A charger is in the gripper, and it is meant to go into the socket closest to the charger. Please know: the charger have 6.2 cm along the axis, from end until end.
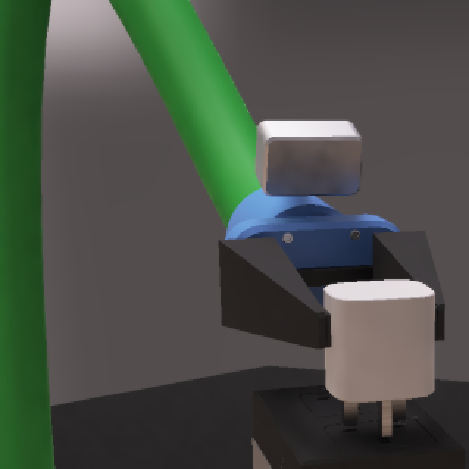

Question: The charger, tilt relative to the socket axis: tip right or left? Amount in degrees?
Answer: 0°
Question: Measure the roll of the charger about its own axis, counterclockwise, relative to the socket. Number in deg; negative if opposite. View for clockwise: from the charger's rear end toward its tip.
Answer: 0
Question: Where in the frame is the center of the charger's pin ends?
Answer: (379,429)
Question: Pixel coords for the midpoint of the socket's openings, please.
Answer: (379,434)
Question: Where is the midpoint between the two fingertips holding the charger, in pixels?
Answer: (382,327)
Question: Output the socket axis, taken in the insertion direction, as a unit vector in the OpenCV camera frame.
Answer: [-0.02, 0.95, 0.30]
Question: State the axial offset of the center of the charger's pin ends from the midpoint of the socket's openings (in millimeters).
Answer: 2.5
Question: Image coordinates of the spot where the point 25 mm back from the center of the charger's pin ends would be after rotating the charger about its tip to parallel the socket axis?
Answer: (379,374)
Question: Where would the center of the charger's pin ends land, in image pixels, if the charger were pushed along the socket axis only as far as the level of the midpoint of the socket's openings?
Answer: (379,434)
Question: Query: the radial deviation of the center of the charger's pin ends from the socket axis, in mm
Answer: 0.1
